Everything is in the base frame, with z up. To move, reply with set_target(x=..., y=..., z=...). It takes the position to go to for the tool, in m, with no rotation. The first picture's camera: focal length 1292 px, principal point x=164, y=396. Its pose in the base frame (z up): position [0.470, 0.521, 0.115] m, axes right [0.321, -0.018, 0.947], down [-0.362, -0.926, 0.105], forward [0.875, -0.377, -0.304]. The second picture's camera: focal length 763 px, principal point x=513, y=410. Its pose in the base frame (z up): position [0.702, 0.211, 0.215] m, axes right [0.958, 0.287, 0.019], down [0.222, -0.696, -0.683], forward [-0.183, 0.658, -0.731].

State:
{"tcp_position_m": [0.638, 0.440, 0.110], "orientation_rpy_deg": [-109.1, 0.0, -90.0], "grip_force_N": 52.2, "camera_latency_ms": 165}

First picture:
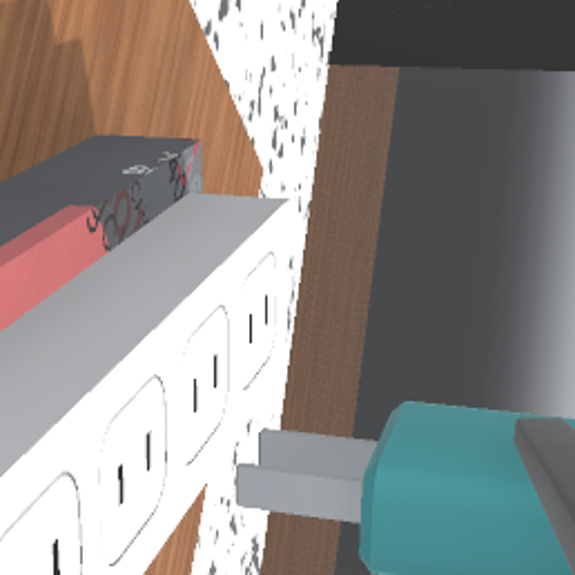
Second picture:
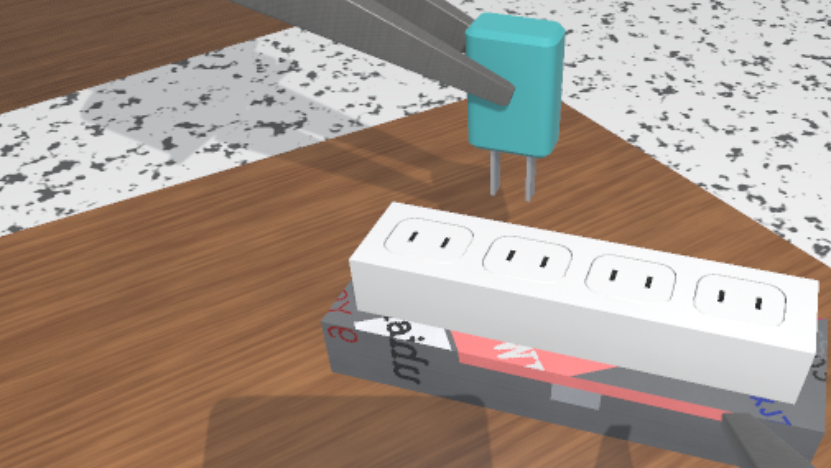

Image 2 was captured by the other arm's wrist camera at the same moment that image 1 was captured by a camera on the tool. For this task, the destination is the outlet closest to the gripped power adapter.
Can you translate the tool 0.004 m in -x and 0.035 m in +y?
set_target(x=0.634, y=0.475, z=0.110)
